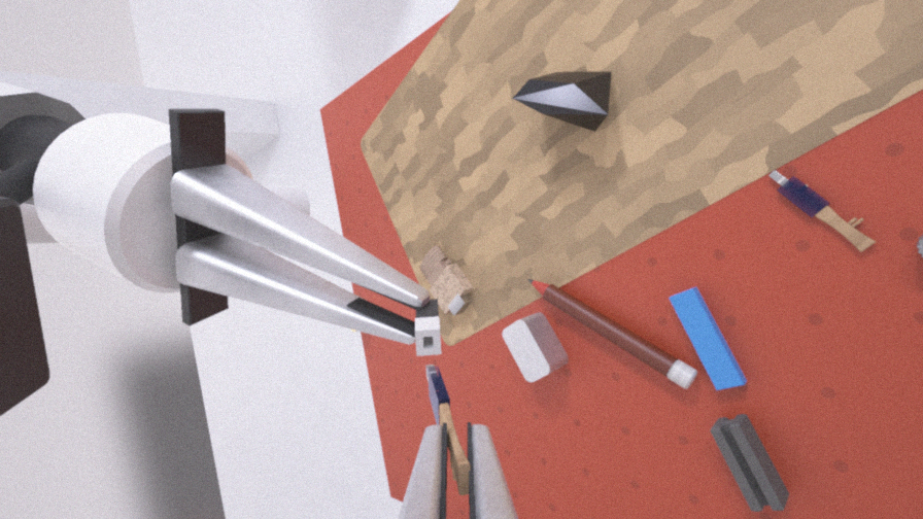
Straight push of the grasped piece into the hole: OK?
Not yet. Swing the grasped piece's tail end 7° to the left and 7° further from the camera, pivoting on its leading end. Move the grasped piece 9.9 mm nearer to the camera. Then push it straight in.
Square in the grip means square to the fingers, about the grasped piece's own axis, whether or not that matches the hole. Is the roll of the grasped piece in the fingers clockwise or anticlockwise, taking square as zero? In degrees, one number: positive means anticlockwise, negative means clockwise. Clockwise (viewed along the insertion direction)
1
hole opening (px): (428, 342)
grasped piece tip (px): (429, 369)
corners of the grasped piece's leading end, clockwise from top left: (425, 364), (433, 363), (434, 374), (426, 375)
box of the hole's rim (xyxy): [422, 336, 433, 348]
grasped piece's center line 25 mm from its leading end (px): (441, 407)
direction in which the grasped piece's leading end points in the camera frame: [-0.20, -0.17, 0.97]
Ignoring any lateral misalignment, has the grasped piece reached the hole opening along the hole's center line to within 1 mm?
yes
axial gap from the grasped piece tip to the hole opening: 0.5 mm
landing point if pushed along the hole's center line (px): (429, 368)
